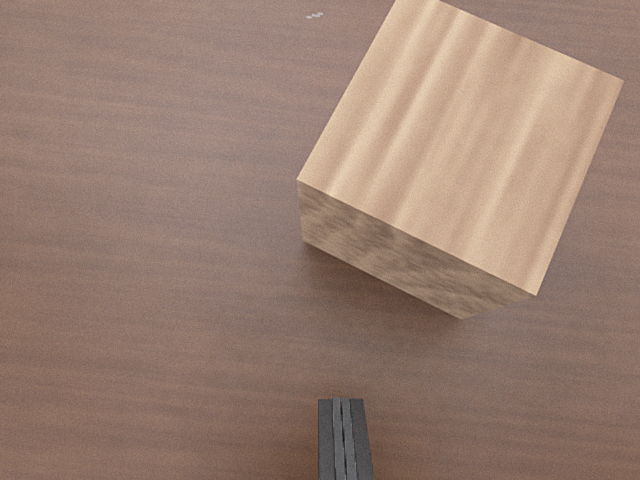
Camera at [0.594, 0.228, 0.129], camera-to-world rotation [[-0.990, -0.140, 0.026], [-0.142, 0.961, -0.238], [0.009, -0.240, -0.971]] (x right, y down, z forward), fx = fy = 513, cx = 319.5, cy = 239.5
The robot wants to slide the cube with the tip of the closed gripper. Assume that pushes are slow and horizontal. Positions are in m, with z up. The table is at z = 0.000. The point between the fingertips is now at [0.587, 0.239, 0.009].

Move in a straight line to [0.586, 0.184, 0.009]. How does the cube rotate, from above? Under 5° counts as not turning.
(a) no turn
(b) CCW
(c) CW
c
